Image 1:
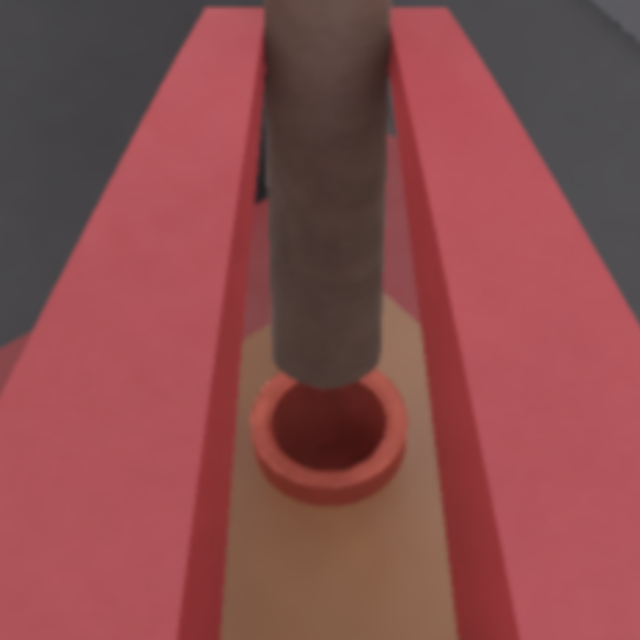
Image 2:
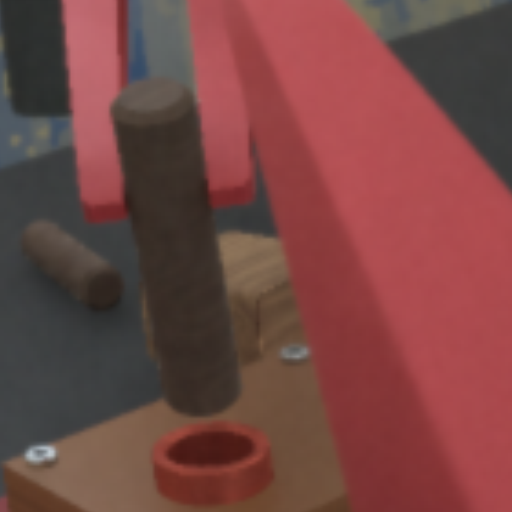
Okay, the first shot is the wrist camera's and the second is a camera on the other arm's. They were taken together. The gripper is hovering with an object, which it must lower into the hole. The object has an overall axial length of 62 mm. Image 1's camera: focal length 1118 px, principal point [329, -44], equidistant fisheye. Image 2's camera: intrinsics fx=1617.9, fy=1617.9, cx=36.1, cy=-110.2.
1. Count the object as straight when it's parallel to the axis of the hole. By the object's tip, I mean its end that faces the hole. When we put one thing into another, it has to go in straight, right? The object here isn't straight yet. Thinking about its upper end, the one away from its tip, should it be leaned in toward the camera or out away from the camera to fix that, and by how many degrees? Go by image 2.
Out away from the camera, 17 degrees.
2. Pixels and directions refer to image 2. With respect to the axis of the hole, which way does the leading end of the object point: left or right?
Right
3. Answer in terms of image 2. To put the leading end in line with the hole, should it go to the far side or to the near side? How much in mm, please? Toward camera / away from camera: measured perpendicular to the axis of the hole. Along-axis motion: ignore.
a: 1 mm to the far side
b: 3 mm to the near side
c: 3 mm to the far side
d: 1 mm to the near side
c
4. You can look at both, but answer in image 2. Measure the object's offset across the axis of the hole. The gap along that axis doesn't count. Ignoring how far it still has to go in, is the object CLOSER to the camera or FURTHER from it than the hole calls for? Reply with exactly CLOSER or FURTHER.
CLOSER
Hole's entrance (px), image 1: [328, 418]
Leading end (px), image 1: [326, 362]
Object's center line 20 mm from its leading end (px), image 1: [326, 234]
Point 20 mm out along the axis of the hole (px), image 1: [324, 335]
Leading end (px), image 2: [203, 396]
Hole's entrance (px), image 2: [210, 445]
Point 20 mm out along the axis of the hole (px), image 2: [196, 337]
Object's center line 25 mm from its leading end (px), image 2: [183, 280]
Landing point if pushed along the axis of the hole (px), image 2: [210, 451]
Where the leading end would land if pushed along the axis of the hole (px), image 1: [328, 402]
